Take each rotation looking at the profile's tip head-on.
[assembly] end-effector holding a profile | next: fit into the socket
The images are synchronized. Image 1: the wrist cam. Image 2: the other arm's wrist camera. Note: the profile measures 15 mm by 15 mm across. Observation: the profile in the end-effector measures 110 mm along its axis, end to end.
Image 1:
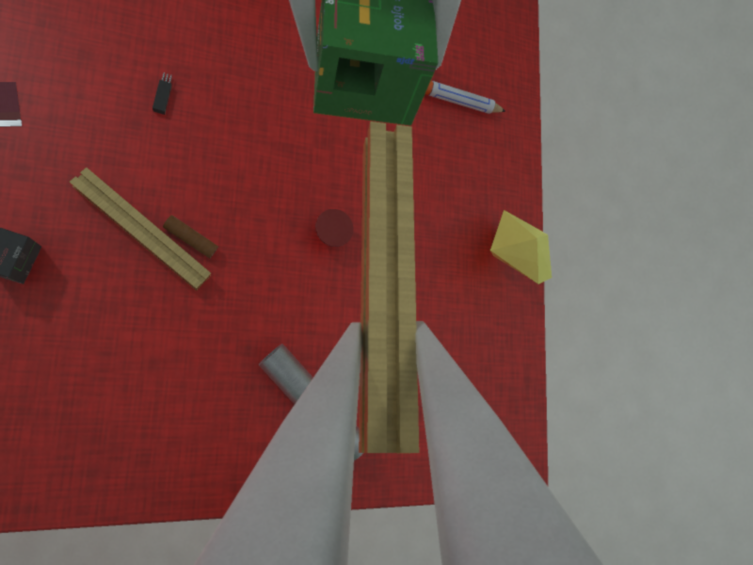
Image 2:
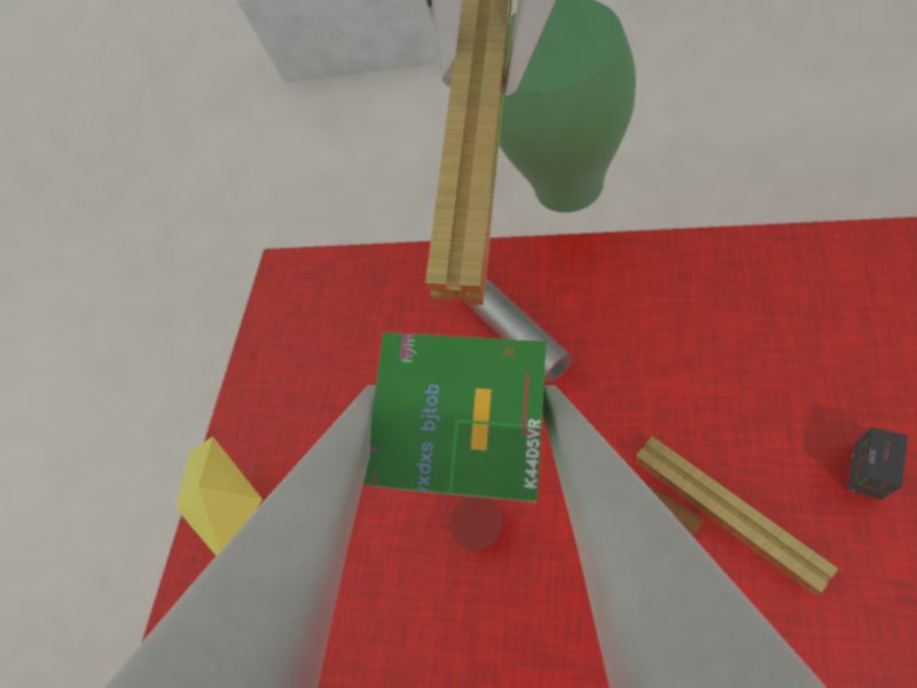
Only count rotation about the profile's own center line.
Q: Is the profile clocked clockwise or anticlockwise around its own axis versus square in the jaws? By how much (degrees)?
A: Anticlockwise, 13°
